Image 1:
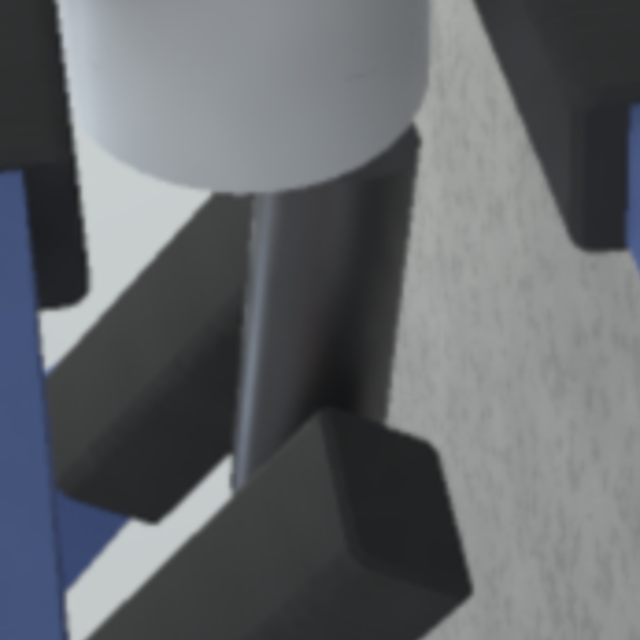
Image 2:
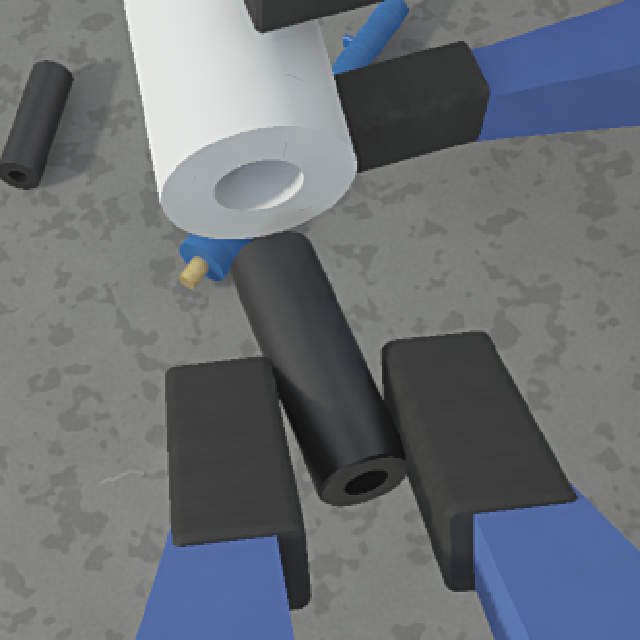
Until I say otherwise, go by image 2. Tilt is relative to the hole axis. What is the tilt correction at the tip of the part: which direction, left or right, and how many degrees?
Right, 8°
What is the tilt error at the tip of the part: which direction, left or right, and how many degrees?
Left, 8°
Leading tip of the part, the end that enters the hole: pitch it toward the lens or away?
Toward the lens
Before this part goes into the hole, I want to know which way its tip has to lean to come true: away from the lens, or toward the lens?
Toward the lens
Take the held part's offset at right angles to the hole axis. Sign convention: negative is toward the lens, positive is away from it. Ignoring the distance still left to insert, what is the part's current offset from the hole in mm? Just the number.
5.5
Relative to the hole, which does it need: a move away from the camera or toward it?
toward
